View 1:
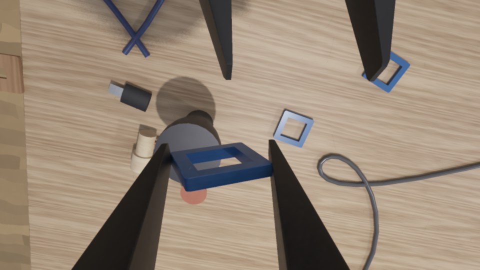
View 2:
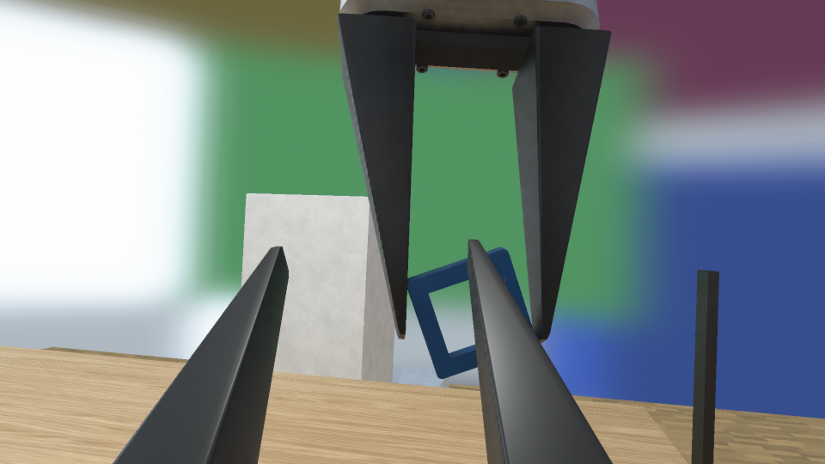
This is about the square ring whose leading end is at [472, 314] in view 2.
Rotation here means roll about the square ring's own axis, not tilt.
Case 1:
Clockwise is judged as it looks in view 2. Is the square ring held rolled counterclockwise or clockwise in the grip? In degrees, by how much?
counterclockwise, 21°
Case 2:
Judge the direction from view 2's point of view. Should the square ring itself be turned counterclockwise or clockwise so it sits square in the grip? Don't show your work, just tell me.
clockwise
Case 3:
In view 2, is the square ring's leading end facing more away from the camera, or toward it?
toward
